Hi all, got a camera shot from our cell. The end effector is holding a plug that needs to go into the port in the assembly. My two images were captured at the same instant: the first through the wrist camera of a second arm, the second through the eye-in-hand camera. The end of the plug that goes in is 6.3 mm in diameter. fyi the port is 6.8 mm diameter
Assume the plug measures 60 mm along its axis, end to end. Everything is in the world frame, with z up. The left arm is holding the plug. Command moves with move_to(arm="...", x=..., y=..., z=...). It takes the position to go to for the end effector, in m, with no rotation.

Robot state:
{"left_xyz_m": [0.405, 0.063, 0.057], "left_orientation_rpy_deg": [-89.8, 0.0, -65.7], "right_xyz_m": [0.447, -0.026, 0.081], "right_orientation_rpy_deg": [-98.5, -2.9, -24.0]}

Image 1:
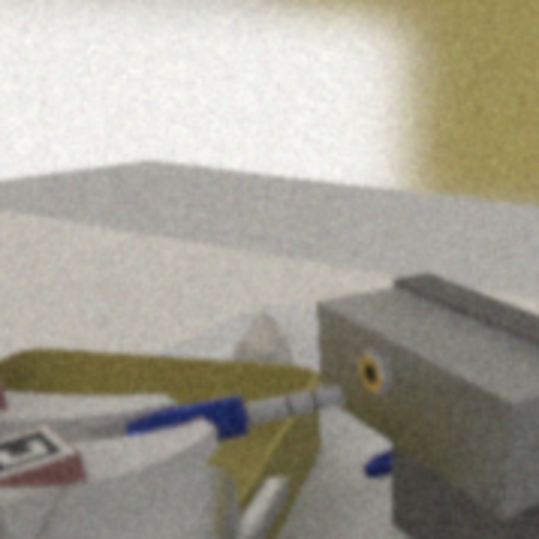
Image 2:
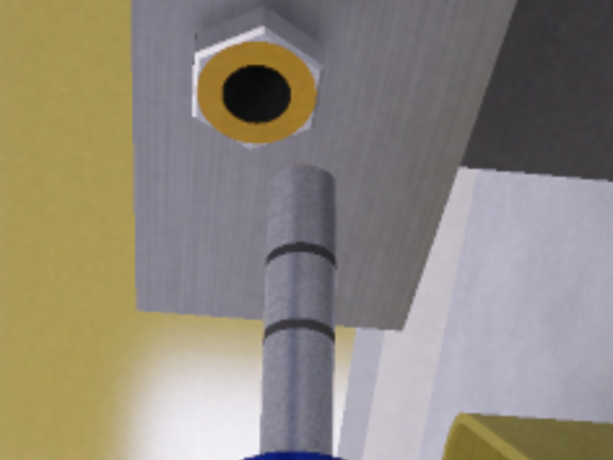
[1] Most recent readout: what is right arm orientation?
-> [-98.5, -2.9, -24.0]
